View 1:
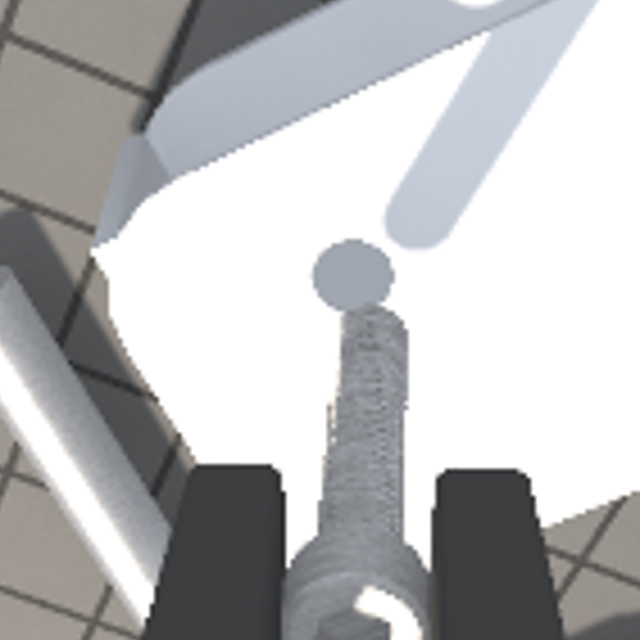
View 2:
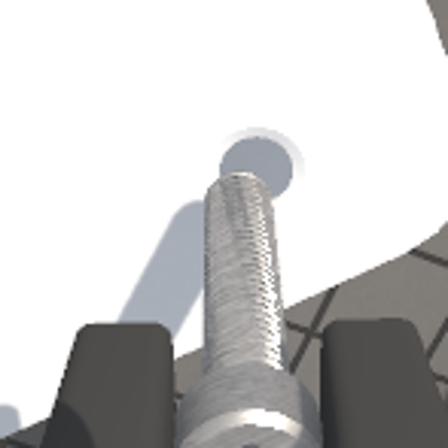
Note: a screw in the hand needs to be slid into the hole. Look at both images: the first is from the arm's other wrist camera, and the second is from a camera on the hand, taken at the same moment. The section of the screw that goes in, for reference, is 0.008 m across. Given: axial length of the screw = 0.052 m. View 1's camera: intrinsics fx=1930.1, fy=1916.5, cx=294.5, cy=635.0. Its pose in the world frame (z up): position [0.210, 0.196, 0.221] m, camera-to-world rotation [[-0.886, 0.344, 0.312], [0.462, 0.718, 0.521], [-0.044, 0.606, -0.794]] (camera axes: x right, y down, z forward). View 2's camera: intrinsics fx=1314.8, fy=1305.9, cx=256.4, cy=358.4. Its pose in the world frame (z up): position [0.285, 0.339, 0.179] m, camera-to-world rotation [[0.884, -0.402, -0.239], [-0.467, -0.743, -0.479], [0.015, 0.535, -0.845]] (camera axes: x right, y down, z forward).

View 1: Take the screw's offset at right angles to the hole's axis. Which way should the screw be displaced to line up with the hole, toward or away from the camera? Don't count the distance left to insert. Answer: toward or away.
toward
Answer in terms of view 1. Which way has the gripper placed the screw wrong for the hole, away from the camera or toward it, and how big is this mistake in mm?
Away from the camera, 1.2 mm.
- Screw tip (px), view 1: (371, 336)
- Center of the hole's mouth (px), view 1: (353, 280)
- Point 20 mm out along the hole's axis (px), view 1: (348, 372)
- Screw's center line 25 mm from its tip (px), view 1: (364, 465)
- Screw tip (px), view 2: (238, 201)
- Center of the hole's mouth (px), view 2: (256, 173)
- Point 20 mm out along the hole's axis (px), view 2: (259, 250)
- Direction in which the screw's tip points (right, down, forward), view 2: [-0.03, -0.53, 0.84]
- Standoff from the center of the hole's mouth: 10.3 mm
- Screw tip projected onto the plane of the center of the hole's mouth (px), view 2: (238, 164)
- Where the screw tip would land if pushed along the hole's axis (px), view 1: (372, 291)
